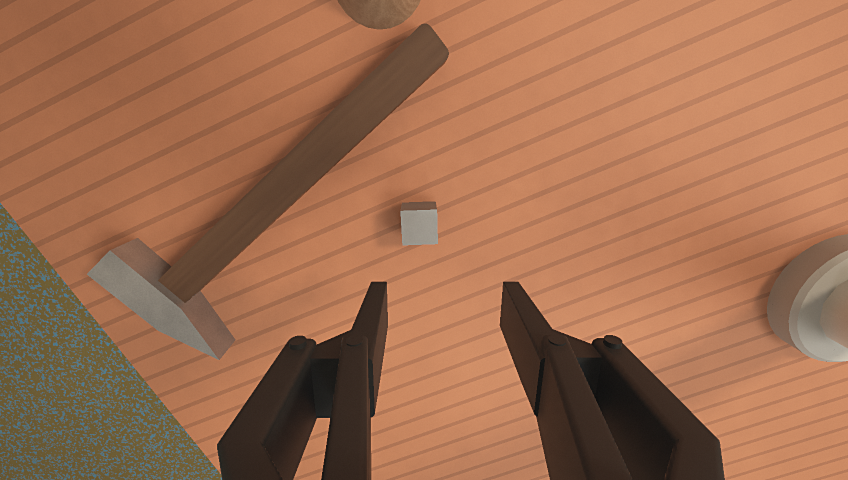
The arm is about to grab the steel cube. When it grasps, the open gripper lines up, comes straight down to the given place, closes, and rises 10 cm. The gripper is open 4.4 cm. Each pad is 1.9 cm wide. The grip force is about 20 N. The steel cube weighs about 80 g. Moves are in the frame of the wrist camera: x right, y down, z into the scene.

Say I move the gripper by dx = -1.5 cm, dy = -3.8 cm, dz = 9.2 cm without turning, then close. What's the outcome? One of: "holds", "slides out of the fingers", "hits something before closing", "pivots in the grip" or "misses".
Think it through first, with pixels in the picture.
Open fingertips: [377, 219] and [447, 219]
Their height above the table: 1.0 cm
Way in: clear.
The fingers overlap it by 1.2 cm from their tips.
Width at the pads: 2.1 cm
Once gripped, the pads press on it head-on.
Weight: about 80 g
Center of mass: [419, 222], 0.4 cm horizontally from the middle of where it's gripped
The pads can hold that.
Answer: holds

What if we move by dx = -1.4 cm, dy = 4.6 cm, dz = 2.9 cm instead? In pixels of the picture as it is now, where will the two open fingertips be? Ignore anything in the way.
[362, 394] and [457, 394]

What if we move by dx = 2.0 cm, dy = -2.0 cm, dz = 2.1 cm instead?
[438, 250] and [537, 250]

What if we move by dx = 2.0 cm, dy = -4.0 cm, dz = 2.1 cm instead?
[437, 204] and [537, 205]

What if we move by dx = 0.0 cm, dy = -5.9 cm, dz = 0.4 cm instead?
[388, 154] and [499, 155]

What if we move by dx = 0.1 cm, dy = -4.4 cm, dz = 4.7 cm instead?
[398, 203] and [484, 203]

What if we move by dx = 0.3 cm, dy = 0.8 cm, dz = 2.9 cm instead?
[399, 310] and [494, 310]

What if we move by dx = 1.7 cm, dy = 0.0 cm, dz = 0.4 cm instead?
[431, 302] and [541, 302]

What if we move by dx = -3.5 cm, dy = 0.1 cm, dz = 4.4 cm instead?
[326, 291] and [414, 291]
